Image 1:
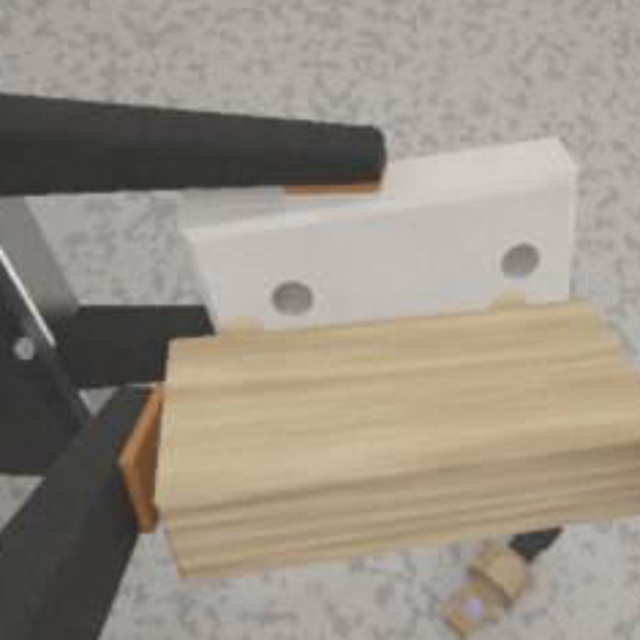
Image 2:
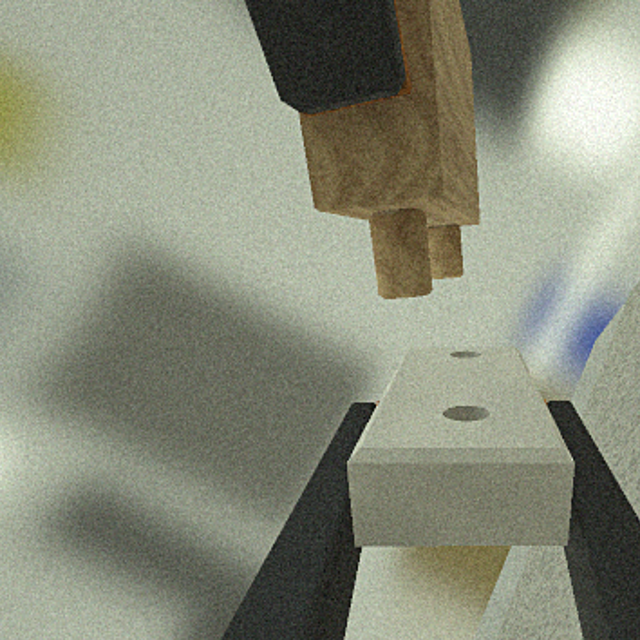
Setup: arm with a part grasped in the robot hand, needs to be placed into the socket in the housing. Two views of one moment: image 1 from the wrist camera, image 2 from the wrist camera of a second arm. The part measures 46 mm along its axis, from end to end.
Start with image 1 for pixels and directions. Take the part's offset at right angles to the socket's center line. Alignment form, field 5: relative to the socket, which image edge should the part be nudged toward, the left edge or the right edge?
Right edge

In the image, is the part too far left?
Yes

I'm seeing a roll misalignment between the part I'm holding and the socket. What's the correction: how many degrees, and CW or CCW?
5° CCW

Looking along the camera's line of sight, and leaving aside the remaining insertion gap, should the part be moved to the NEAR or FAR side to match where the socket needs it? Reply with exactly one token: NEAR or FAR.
FAR

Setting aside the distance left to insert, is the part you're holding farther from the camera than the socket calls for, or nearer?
Nearer

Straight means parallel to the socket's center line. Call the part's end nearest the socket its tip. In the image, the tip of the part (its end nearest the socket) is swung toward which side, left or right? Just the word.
left

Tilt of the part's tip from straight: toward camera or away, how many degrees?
Away, 4°

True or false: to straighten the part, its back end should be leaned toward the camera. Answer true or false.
false

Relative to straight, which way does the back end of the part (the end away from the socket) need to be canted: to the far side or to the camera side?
Far side
